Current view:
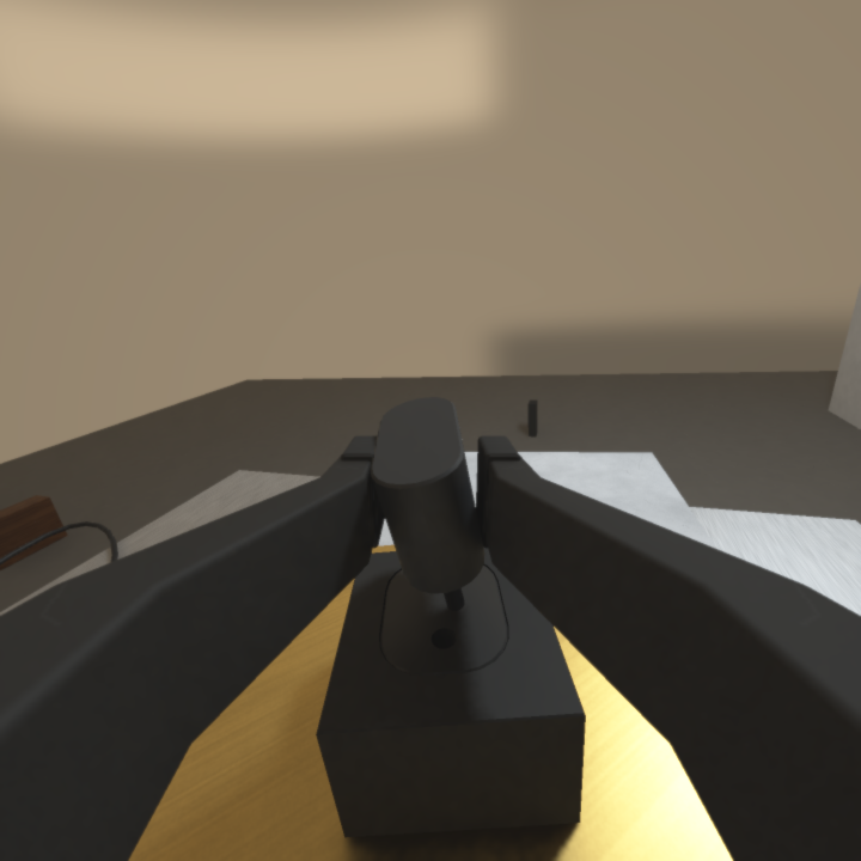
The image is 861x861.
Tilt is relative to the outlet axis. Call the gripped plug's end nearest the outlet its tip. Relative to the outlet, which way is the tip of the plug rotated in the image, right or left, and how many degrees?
Right, 6.9 degrees
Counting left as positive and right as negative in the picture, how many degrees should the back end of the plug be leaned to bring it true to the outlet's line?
-6.9°
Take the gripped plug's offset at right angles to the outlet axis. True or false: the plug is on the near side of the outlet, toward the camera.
False
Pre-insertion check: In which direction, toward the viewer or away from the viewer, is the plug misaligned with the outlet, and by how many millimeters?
Away from the viewer, 8.0 mm
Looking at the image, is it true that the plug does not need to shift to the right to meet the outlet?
Yes
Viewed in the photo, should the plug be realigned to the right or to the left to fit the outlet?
Left
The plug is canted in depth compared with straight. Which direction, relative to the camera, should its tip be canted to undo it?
Toward the camera
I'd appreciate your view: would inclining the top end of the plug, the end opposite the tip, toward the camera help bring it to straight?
No
